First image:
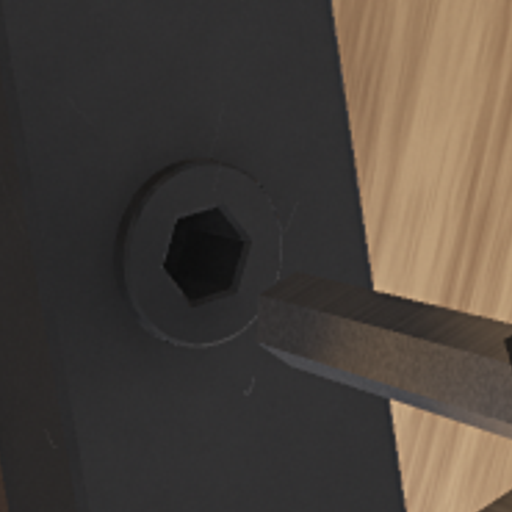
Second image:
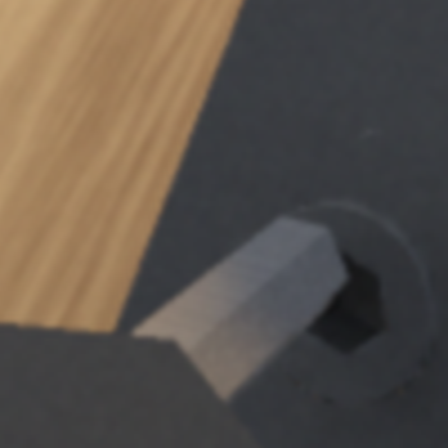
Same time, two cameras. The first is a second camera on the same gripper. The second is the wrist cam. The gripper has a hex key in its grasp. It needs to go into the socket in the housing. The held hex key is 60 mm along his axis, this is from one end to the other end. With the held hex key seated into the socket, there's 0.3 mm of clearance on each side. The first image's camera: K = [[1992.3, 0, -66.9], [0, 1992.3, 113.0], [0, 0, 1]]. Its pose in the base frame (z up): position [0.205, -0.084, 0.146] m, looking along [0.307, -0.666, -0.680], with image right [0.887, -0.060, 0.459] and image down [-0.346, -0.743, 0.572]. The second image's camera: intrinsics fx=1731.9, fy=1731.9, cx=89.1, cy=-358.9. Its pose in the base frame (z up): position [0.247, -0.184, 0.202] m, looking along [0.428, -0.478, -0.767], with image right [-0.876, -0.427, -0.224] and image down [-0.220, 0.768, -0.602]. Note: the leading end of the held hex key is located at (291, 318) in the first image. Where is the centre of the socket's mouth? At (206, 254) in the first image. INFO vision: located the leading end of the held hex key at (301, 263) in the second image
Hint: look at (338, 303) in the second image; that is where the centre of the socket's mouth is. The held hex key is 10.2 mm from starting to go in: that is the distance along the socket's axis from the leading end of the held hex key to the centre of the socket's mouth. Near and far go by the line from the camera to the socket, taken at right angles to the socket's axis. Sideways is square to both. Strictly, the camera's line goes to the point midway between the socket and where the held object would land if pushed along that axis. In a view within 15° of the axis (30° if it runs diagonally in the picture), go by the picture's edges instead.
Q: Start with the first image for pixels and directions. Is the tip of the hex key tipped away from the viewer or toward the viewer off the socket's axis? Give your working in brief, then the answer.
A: If it were straight, the hex key would be seen about 37° from end-on
It's seen about 31° from end-on
Its tail end leans 37 - 31 = 6° toward the viewer, so its tip points away from the viewer
Answer: Away
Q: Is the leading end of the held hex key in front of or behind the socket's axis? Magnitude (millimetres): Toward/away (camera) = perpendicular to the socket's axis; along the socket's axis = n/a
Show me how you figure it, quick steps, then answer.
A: The first image: tip at (291, 318), socket at (206, 254)
The second image: tip at (301, 263), socket at (338, 303)
Let g be the gap along the axis, d the offset away from the first image's camera, and s the offset downward in the first image
s ≈ 3.8 mm
In the first image it looks 8.9 mm out along the axis: 0.56 g + 0.83 d - 0.01 s = 8.9
In the second image it looks -4.3 mm across the axis (down is positive): -0.99 d - 0.13 s = -4.3
Solving: g = 10.3 mm, d = 3.8 mm
Answer: Behind, 3.8 mm
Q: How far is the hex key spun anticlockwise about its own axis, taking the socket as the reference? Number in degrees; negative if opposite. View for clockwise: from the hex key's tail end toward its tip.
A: 15
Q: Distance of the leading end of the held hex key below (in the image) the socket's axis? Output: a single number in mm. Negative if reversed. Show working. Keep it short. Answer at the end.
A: Tip at (291, 318), socket at (206, 254)
Gap along the axis ≈ 10.2 mm
Pushed straight in, it lands at (229, 301)
Its miss has a component of 39.2 px toward the bottom of the picture
Scale that way ≈ 10.3 px/mm
Offset = 39.2 / 10.3 = 3.8 mm
Answer: 3.8
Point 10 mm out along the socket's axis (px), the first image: (266, 269)
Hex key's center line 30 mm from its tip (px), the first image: (482, 373)
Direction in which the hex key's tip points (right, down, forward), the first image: [-0.33, -0.05, 0.94]
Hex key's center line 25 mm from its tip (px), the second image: (200, 353)
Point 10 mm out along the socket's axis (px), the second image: (298, 325)
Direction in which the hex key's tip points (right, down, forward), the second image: [0.42, 0.05, 0.91]
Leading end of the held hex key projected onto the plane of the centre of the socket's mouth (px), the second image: (342, 243)
